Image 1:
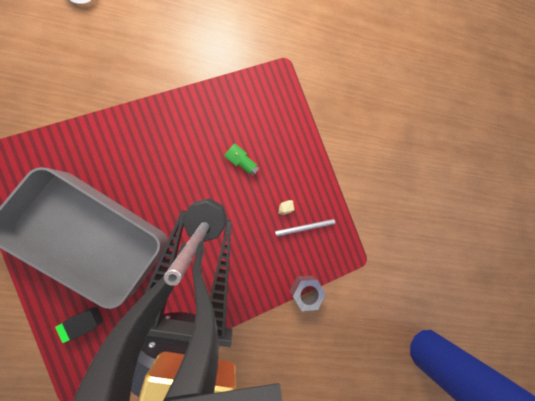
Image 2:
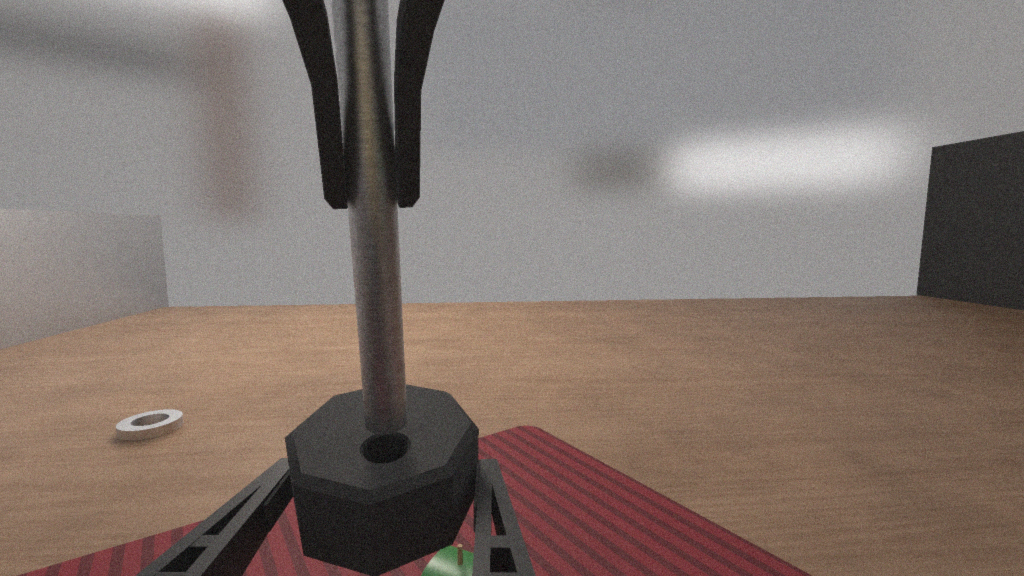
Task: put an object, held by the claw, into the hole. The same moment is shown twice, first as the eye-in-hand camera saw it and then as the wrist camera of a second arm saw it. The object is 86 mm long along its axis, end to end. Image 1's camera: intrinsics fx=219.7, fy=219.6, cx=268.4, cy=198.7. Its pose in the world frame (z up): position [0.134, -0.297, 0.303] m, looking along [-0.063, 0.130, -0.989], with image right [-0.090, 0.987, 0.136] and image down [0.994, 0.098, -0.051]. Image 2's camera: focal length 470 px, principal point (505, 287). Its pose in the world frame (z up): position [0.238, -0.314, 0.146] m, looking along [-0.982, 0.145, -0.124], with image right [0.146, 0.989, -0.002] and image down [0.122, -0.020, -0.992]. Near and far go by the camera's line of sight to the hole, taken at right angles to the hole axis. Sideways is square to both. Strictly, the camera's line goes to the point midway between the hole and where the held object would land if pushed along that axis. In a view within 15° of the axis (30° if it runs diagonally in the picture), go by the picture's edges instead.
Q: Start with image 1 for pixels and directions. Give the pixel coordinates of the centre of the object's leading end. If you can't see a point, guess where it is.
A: (204, 226)
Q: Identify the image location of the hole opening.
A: (204, 229)
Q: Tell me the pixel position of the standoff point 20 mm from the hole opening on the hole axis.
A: (200, 236)
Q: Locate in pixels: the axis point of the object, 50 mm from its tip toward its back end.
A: (190, 248)
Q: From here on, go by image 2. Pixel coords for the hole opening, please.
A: (385, 446)
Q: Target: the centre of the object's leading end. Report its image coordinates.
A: (386, 421)
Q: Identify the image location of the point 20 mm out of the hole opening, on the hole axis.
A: (379, 349)
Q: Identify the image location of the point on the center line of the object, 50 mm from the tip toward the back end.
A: (369, 146)
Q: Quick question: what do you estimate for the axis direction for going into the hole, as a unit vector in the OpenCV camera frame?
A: [-0.03, 0.95, 0.33]
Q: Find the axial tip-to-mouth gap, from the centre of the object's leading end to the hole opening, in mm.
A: 3 mm
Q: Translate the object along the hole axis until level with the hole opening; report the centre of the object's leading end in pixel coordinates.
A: (387, 435)
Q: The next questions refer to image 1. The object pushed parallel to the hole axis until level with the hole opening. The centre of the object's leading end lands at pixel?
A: (205, 225)
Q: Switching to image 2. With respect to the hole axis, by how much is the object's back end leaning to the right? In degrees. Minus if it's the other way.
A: 0
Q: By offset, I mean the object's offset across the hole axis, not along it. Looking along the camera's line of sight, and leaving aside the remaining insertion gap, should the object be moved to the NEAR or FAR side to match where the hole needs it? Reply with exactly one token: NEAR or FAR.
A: NEAR
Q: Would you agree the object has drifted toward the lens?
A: No
